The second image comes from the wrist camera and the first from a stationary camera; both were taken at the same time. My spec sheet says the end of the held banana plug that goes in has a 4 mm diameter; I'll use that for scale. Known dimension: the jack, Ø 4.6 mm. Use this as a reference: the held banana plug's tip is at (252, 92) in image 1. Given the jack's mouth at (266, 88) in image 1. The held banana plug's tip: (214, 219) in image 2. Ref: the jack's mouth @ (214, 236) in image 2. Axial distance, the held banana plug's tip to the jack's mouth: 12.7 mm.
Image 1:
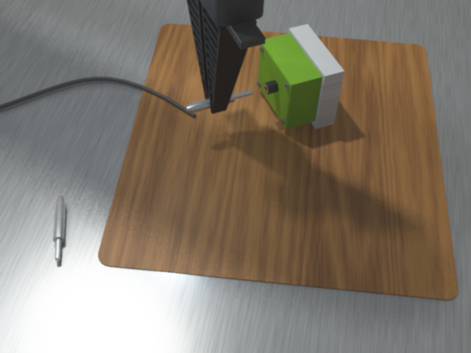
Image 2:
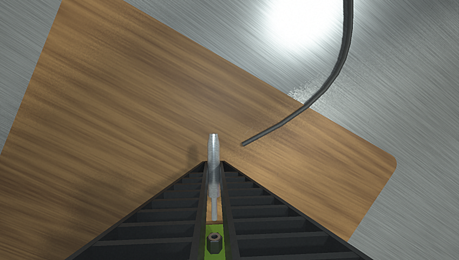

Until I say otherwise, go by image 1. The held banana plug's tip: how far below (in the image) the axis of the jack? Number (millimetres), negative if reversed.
0
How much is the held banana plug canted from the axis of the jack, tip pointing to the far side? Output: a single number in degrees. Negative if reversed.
0
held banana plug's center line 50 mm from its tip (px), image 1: (197, 106)
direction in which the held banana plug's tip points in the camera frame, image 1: [0.92, -0.27, 0.27]
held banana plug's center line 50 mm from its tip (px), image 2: (213, 148)
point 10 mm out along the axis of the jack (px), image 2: (214, 223)
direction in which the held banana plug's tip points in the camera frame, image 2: [0.00, 0.99, 0.17]
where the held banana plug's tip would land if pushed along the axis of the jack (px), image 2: (214, 236)
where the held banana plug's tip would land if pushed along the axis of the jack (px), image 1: (266, 88)
